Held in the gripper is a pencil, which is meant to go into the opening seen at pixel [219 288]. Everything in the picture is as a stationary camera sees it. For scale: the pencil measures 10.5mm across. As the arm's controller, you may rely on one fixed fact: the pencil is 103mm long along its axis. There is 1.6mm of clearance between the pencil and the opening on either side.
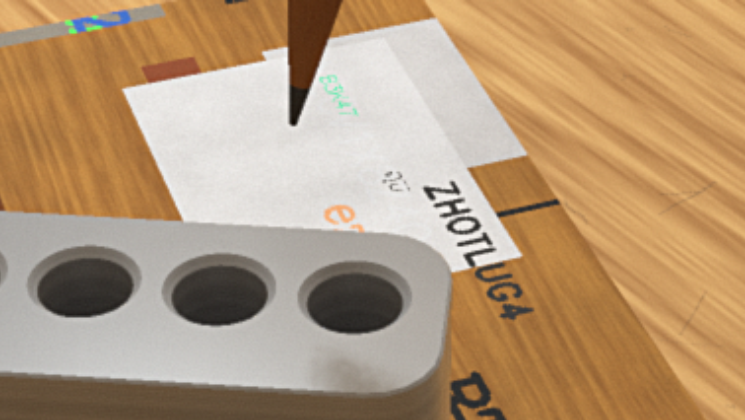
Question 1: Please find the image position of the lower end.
(293,124)
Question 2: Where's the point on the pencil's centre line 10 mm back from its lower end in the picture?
(305,54)
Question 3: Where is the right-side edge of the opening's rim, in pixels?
(267,286)
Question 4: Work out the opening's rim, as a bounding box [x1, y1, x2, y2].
[170, 258, 267, 320]
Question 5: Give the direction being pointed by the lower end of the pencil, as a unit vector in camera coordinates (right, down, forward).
[-0.20, 0.81, 0.55]
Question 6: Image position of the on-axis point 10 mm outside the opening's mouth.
(214,232)
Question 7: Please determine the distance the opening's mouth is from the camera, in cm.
29.7 cm
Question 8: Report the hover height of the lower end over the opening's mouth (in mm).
25
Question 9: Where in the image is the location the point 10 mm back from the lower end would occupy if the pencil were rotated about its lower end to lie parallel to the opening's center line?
(289,60)
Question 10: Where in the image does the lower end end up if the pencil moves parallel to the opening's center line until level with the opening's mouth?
(300,268)
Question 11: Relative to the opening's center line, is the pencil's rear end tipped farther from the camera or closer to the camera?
Farther
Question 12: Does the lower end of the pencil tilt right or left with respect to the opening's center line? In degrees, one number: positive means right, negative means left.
-12
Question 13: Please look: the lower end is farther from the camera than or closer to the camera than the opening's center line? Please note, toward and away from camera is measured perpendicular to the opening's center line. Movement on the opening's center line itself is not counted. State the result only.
Farther
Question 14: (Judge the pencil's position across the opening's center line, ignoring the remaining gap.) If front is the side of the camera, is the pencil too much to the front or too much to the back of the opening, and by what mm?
Too much to the back, 3 mm.
